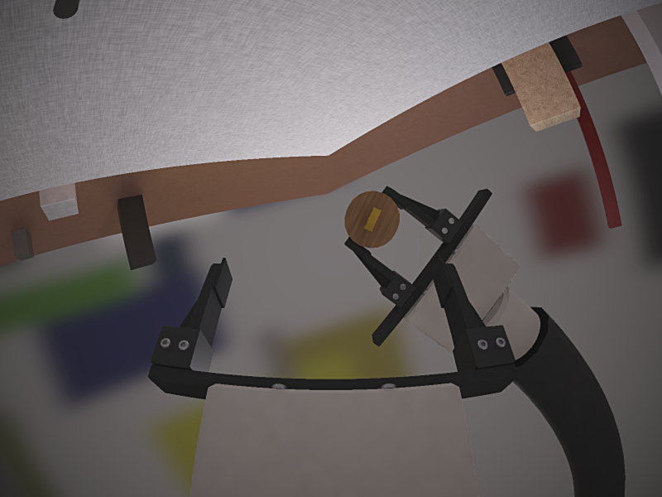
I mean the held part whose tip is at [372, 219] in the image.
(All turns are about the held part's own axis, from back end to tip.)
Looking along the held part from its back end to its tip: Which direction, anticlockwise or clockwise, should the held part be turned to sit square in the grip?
anticlockwise

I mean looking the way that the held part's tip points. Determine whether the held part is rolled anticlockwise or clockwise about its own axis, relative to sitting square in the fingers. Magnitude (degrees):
clockwise, 12.3°
